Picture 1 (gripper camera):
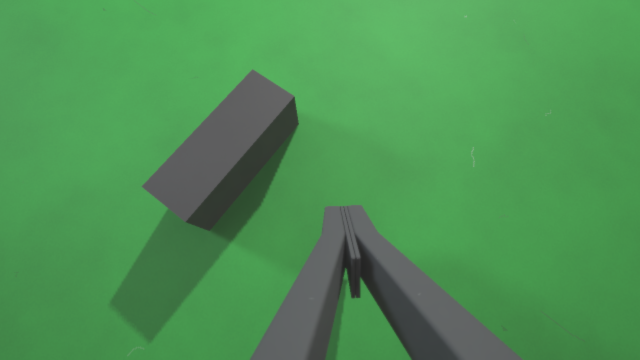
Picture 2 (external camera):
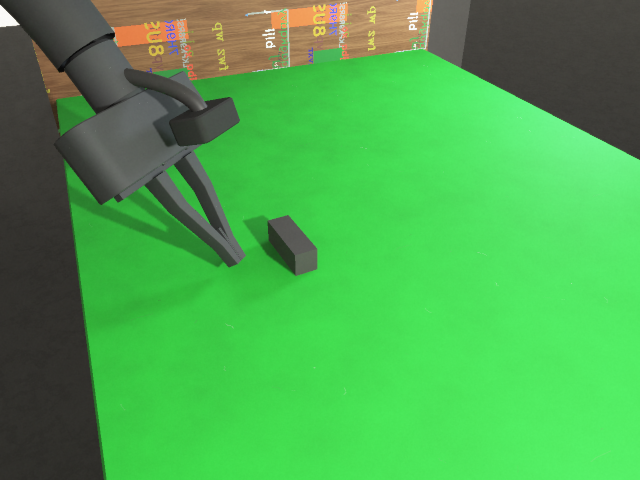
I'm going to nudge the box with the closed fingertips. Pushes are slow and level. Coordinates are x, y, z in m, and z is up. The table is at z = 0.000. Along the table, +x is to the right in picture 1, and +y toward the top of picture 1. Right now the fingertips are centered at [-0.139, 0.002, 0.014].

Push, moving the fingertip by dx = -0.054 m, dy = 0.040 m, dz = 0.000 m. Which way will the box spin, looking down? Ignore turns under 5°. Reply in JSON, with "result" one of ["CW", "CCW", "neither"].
{"result": "CCW"}

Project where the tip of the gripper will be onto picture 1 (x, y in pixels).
[224, 135]
